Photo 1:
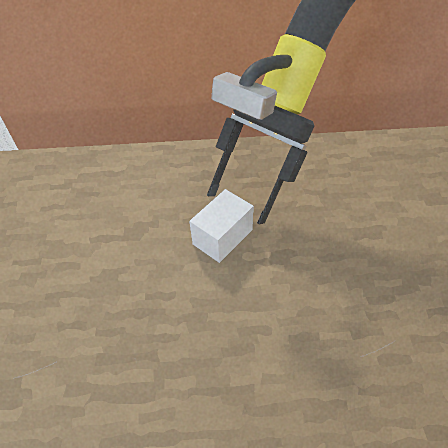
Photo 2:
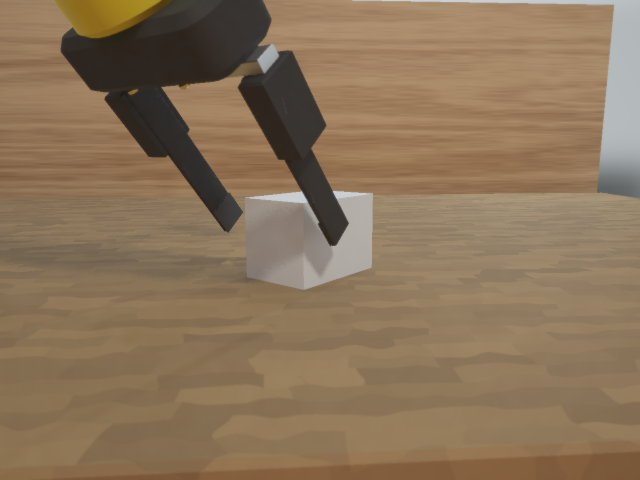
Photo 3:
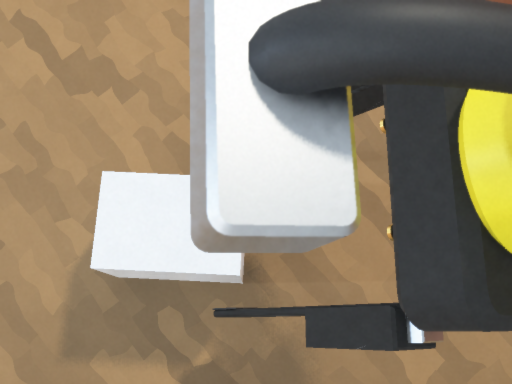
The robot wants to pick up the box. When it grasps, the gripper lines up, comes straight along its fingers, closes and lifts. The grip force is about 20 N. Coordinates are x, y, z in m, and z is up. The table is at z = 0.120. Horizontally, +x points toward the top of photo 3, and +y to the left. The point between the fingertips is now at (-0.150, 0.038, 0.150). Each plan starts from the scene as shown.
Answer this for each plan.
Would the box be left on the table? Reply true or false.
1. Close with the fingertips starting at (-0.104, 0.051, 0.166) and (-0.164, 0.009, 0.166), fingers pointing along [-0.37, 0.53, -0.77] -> true
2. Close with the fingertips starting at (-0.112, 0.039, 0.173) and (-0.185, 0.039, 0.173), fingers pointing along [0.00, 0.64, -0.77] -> true
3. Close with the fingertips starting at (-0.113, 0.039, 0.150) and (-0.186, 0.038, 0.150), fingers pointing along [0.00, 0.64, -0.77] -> false
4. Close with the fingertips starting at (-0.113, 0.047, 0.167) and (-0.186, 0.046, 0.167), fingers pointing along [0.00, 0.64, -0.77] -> false
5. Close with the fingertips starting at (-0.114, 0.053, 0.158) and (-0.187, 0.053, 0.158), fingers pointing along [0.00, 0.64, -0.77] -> false
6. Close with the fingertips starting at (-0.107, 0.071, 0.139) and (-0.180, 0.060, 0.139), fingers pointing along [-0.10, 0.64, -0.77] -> false
